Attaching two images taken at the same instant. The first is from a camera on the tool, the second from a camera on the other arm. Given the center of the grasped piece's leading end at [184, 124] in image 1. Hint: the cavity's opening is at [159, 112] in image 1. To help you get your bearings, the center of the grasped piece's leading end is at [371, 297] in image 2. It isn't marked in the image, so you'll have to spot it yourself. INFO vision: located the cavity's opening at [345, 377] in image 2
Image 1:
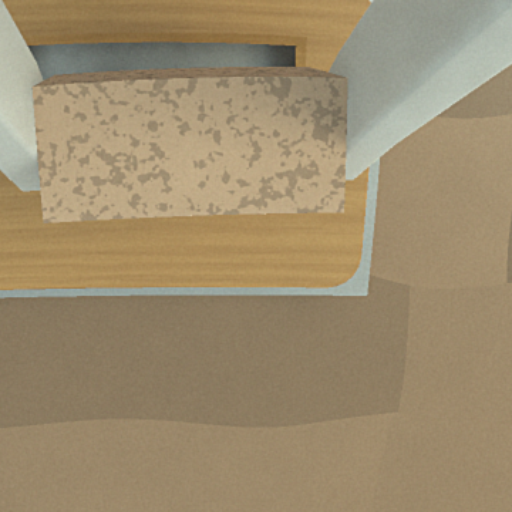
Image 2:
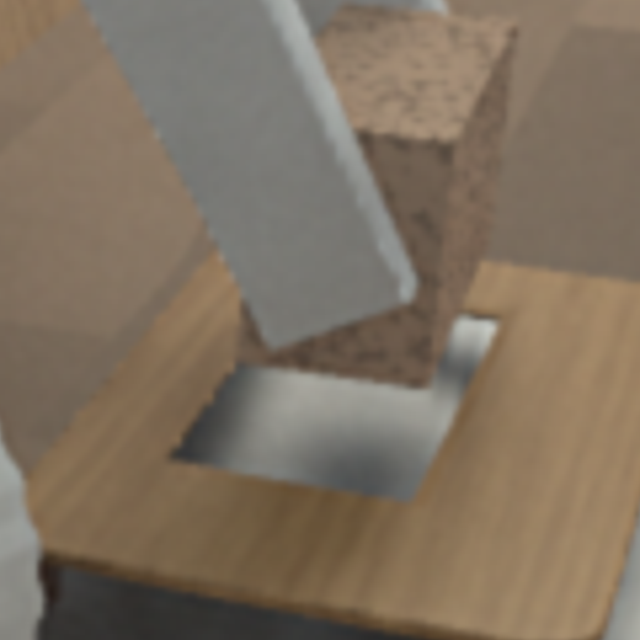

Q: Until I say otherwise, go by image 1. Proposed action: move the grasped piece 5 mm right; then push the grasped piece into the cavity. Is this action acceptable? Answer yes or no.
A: No. That move goes the wrong way. Twist the grasped piece 2.2° clockwise, as seen from its tail end. Shift the grasped piece 5 mm left. Then push it straight in.
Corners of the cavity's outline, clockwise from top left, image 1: [21, 46], [296, 45], [291, 181], [26, 183]
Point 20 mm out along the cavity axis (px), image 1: [161, 124]
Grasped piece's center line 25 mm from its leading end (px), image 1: [191, 143]
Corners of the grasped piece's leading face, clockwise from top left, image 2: [325, 219], [490, 239], [427, 390], [236, 363]
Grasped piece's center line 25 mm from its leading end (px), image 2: [390, 100]
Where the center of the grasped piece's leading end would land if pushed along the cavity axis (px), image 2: [365, 364]
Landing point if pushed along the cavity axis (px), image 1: [182, 118]
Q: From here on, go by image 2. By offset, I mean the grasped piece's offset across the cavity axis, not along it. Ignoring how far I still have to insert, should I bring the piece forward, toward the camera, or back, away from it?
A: I should bring it forward.
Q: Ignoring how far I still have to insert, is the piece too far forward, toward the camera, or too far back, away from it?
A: It's too far back.
